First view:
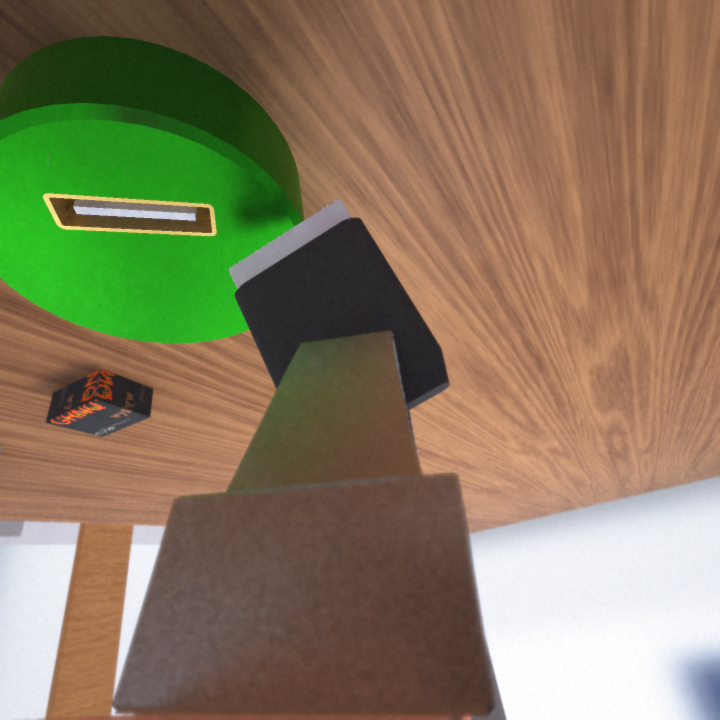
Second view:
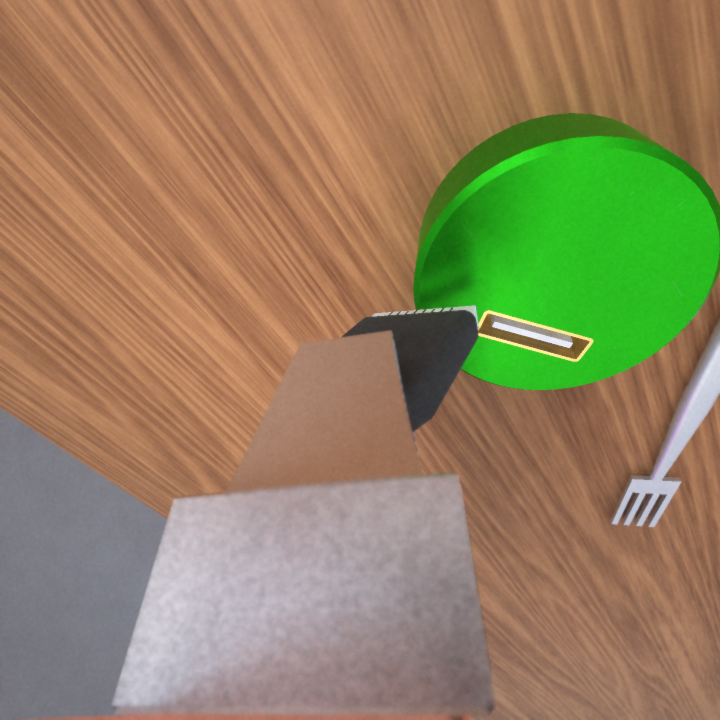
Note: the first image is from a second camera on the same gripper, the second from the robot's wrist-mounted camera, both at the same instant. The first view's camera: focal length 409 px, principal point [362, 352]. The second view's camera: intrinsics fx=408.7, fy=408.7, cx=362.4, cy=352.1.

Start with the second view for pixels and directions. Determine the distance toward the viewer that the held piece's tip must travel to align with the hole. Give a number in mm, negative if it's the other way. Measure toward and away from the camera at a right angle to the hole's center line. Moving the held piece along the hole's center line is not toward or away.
-13.3
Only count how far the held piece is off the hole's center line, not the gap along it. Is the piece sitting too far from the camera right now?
No
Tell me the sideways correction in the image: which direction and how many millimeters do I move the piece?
Right, 27.4 mm
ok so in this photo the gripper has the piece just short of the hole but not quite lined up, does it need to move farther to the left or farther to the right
farther to the right
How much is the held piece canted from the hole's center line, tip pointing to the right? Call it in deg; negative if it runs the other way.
15
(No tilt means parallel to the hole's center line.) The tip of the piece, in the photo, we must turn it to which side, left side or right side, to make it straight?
left
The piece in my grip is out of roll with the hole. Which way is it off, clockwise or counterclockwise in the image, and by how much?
Counterclockwise, by 31°.
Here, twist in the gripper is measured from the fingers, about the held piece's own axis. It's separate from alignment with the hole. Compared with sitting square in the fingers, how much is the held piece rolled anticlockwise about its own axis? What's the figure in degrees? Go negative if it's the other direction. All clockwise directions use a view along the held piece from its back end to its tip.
14
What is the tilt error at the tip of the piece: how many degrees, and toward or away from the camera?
14° away from the camera
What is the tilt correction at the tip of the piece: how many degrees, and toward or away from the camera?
14° toward the camera
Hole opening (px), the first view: [136, 216]
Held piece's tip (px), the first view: [288, 240]
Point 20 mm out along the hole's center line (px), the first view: [123, 291]
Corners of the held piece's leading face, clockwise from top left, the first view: [227, 268], [339, 197], [347, 213], [242, 279]
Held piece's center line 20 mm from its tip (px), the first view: [327, 314]
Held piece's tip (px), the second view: [424, 320]
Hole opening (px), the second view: [532, 336]
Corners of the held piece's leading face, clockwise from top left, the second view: [375, 312], [475, 305], [479, 328], [380, 333]
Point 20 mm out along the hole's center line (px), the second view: [546, 387]
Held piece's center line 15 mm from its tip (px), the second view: [402, 344]
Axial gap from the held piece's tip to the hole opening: 5.4 mm
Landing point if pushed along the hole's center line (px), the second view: [425, 308]
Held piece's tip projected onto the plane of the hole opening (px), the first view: [286, 223]
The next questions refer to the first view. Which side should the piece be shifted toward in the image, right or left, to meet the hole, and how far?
Left, 30.2 mm
